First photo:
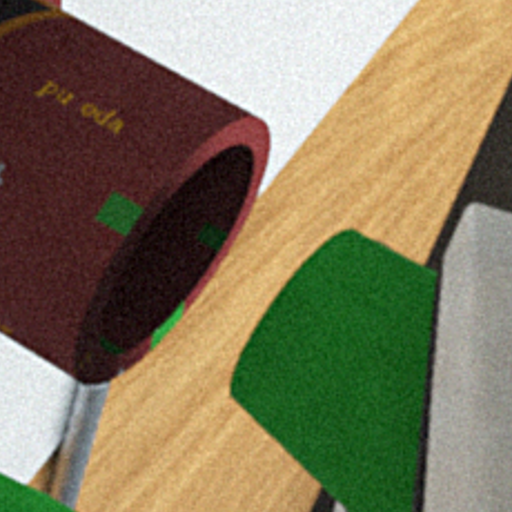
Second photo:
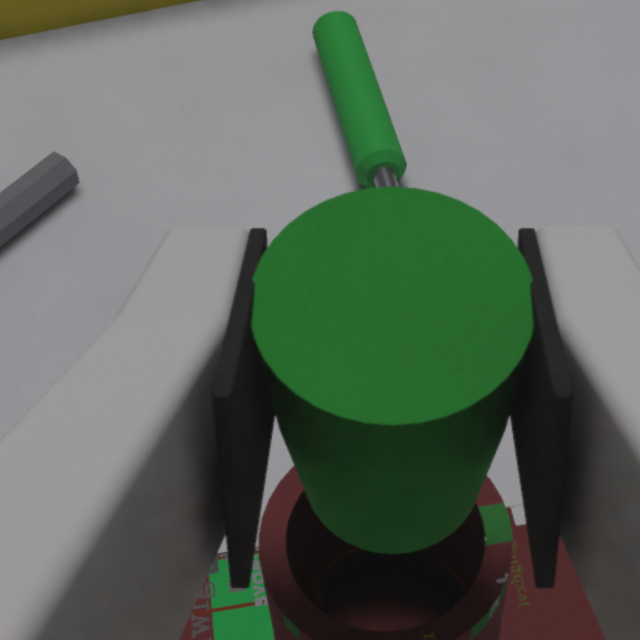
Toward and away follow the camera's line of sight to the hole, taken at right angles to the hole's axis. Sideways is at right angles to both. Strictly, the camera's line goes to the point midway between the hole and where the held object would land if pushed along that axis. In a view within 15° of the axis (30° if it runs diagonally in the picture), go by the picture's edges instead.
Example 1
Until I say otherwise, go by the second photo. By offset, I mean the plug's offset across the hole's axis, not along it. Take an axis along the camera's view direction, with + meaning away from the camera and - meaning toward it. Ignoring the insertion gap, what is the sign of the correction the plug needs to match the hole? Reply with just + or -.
-

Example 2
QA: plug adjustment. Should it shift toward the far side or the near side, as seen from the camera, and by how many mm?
Near side, 1.0 mm

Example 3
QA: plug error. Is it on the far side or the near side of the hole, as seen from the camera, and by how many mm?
Far side, 1.0 mm

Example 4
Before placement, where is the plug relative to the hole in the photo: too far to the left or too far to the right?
It's too far to the right.

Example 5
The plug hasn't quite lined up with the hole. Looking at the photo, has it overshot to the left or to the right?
It has overshot to the right.

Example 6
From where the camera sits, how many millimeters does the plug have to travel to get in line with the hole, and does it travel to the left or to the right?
1.0 mm, to the left

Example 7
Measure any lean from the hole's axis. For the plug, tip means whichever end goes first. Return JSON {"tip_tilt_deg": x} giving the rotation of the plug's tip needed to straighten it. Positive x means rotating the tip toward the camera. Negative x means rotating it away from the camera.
{"tip_tilt_deg": 7}
